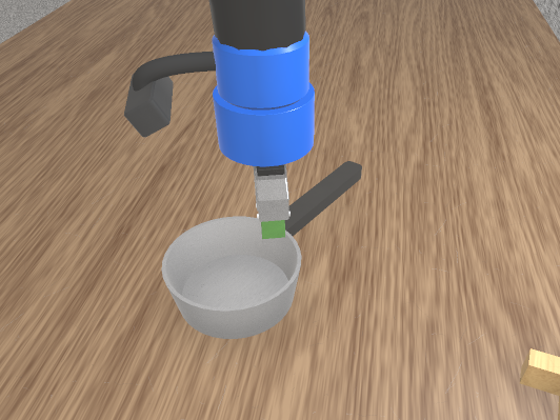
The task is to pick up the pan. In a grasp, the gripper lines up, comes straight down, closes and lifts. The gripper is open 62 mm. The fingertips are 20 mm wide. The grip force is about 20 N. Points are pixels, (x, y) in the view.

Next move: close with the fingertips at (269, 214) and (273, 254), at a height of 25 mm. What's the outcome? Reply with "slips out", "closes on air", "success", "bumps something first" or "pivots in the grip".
pivots in the grip
